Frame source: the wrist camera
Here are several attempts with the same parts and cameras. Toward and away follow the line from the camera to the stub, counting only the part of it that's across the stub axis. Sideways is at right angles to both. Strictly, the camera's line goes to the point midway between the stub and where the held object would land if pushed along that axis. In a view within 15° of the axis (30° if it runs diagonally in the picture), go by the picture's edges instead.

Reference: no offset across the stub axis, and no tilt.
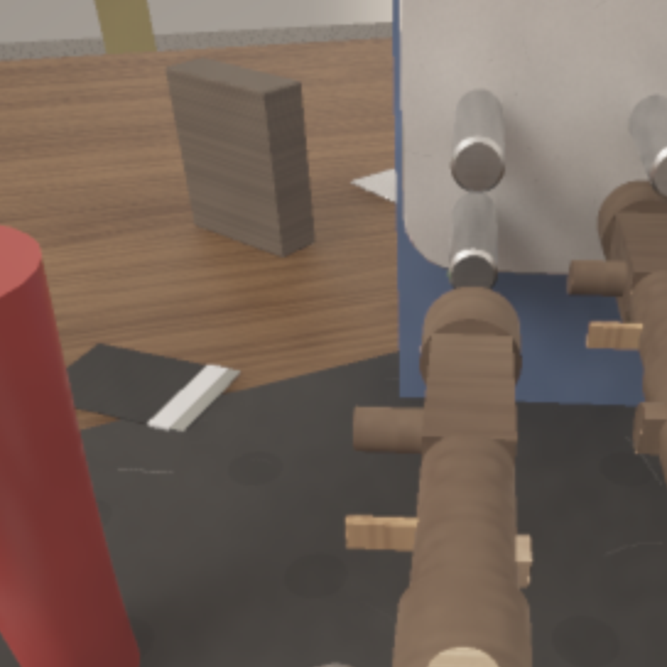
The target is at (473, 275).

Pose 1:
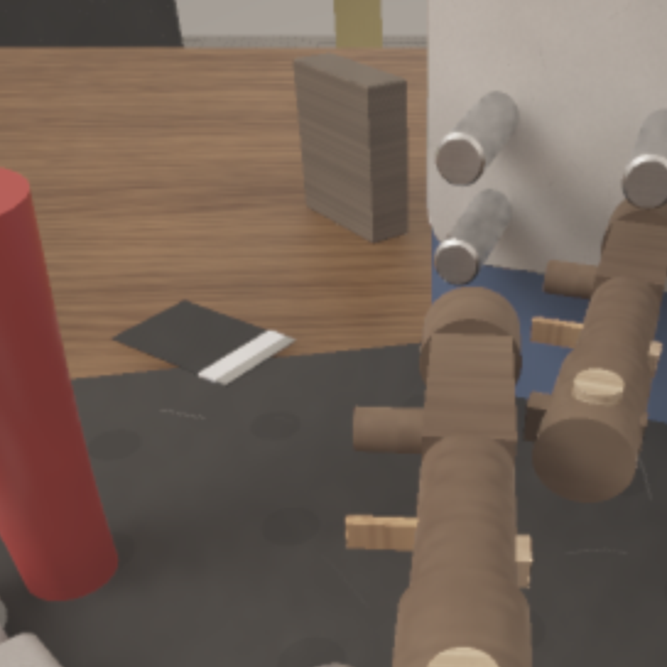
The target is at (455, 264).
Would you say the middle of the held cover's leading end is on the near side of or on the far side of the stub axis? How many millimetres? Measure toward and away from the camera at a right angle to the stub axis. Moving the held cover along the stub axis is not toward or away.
near side, 6.7 mm
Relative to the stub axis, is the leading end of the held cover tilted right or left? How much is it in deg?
left, 12.7 degrees

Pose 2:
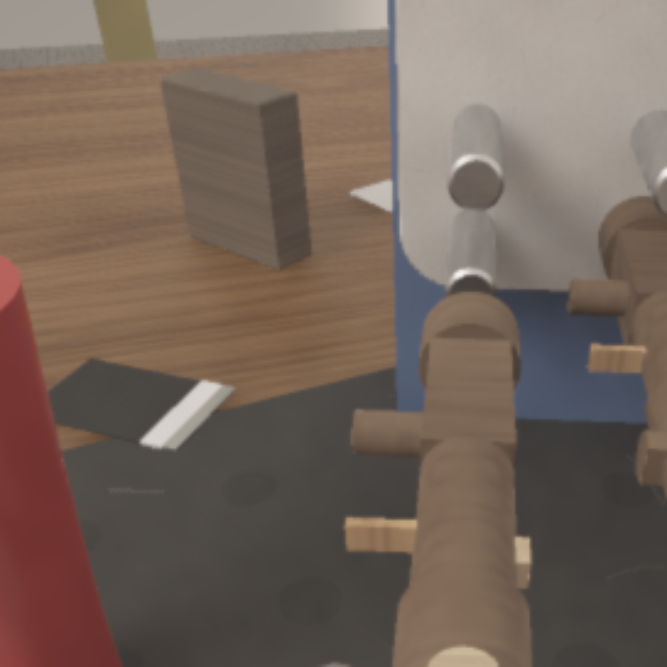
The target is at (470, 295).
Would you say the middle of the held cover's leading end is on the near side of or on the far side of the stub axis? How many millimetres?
far side, 0.2 mm
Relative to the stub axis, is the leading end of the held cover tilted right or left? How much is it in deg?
left, 0.1 degrees

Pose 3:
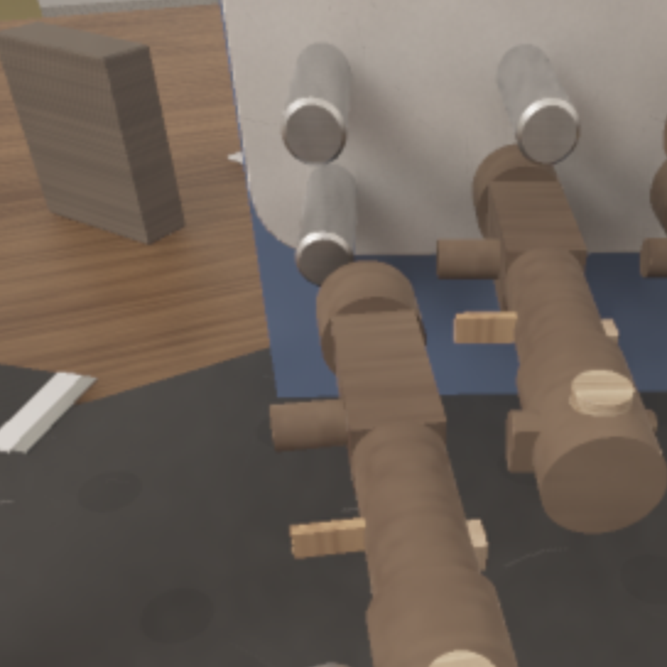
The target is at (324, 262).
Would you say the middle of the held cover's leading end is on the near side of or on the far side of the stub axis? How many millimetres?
far side, 4.8 mm
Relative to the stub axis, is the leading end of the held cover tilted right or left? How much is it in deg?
left, 7.3 degrees

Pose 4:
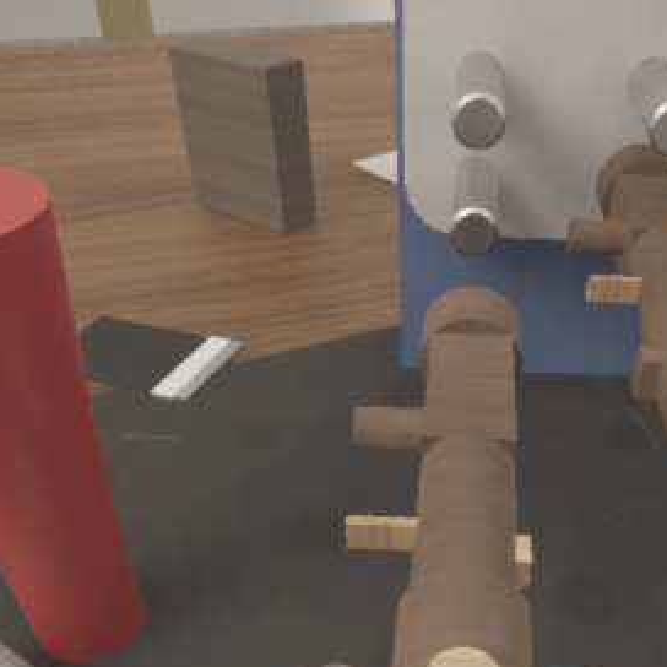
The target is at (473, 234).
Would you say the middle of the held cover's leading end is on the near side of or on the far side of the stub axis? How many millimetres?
far side, 4.8 mm
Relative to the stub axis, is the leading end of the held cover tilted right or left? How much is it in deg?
0.0 degrees

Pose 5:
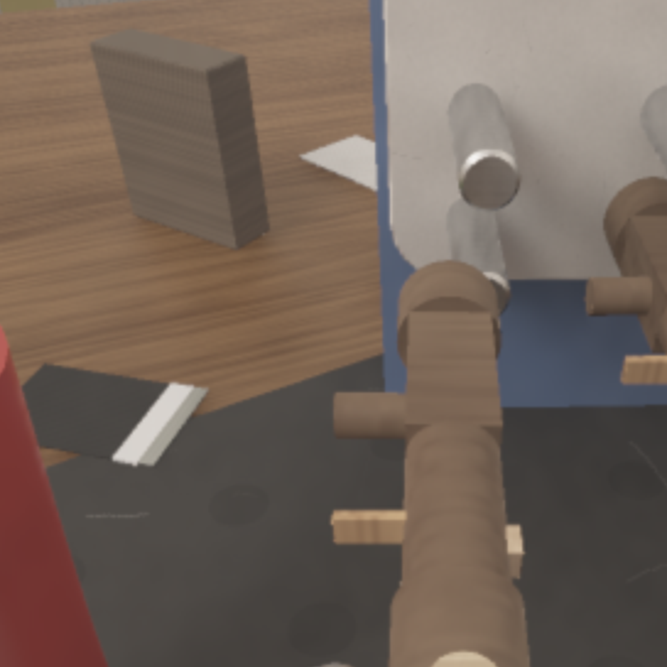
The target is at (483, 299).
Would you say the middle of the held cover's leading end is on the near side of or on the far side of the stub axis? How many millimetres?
near side, 1.7 mm
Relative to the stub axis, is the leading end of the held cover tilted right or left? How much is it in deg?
right, 2.2 degrees

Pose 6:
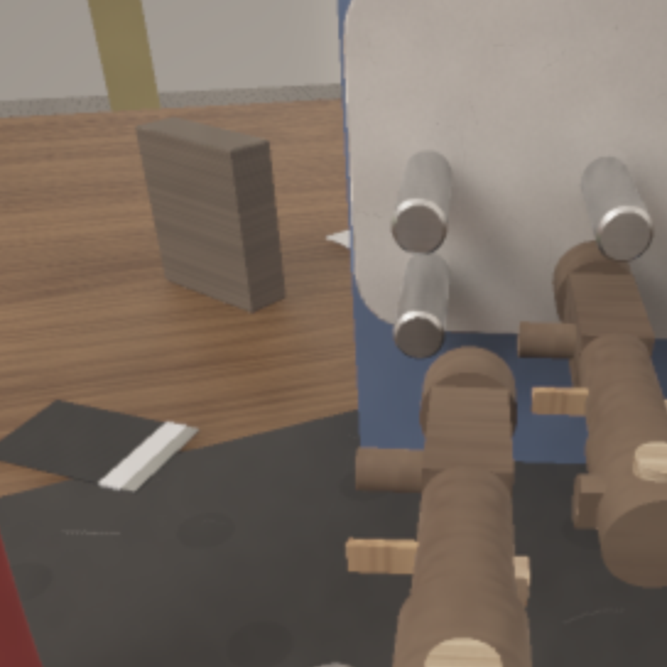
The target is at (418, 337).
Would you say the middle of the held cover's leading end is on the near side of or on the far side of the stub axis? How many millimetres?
far side, 4.5 mm
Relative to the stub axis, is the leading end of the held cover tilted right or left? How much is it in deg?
right, 0.3 degrees

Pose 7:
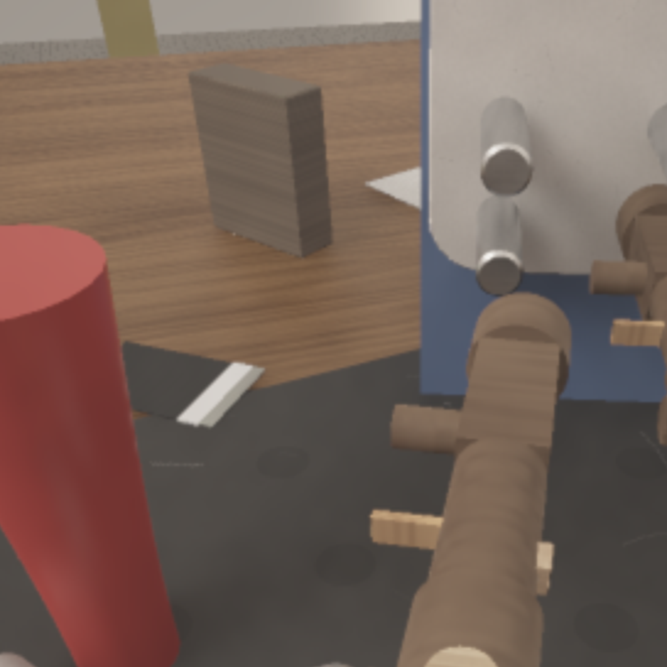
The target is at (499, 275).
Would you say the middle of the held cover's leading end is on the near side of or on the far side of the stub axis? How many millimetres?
near side, 1.9 mm
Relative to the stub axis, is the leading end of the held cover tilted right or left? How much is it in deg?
right, 6.4 degrees
